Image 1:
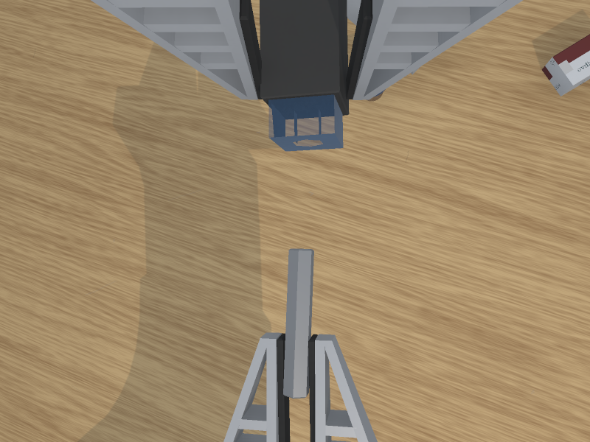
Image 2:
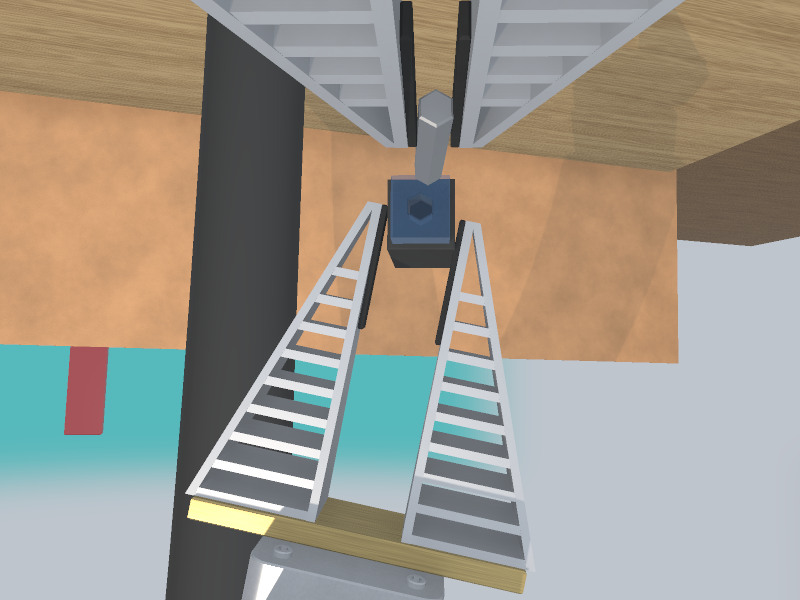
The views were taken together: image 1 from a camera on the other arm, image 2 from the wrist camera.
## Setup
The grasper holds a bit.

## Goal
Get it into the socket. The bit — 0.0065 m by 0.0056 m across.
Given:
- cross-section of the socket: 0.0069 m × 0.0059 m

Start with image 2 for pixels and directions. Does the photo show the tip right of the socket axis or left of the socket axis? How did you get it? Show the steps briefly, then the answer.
Tip at [427, 171], socket at [420, 206]
Gap along the axis ≈ 25.5 mm
Pushed straight in, it lands at [429, 200]
Its miss has a component of 8.8 px right
Scale that way ≈ 3.94 px/mm
Offset = 8.8 / 3.94 = 2.2 mm
=> Right

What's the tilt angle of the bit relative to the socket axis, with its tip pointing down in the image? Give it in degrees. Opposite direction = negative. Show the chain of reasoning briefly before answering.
Tip at [427, 171]
30 mm back along its center line: [434, 119]
If it were straight, that would be at [425, 118]
The difference has a component of 0.3 px down in the image
At about 5.75 px/mm, that's 0.3 / 5.75 = 0.1 mm
Its rear end leans asin(0.1 / 30) = 0° that way
=> 0

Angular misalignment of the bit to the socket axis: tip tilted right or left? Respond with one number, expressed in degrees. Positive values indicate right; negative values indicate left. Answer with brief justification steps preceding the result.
Tip at [427, 171]
30 mm back along its center line: [434, 119]
If it were straight, that would be at [425, 118]
The difference has a component of 9.2 px right
At about 5.94 px/mm, that's 9.2 / 5.94 = 1.5 mm
Its rear end leans asin(1.5 / 30) = 3° that way, so its tip points left
=> -3

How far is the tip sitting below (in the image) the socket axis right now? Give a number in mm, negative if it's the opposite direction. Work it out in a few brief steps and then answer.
Tip at [427, 171], socket at [420, 206]
Gap along the axis ≈ 25.5 mm
Pushed straight in, it lands at [429, 200]
Its miss has a component of 5.2 px up in the image
Scale that way ≈ 3.86 px/mm
Offset = 5.2 / 3.86 = 1.3 mm
=> -1.3
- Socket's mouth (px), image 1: [308, 143]
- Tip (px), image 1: [301, 248]
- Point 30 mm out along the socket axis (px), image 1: [309, 267]
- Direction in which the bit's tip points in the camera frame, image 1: [0.04, -1.00, 0.05]
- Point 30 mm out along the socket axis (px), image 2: [416, 171]
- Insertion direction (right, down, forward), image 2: [0.06, 0.10, 0.99]
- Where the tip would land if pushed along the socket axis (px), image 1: [300, 144]
